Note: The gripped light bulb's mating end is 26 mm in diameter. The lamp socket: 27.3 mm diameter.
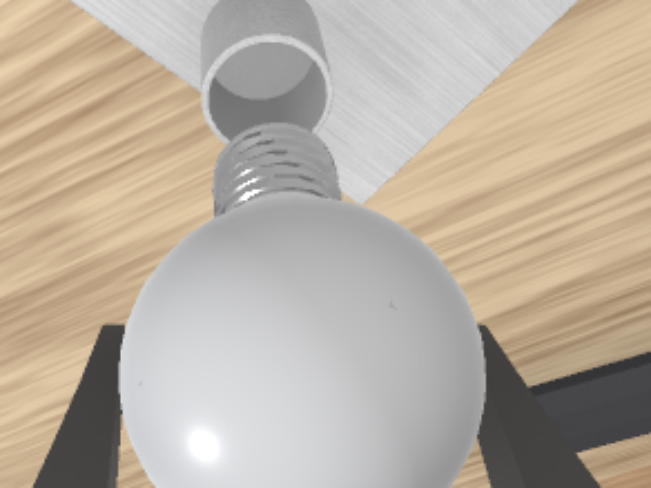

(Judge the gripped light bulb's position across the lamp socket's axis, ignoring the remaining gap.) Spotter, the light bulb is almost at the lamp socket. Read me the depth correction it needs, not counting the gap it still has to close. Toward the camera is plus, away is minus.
+2.4 mm
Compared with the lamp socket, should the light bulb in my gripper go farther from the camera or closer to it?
It should go closer to the camera.
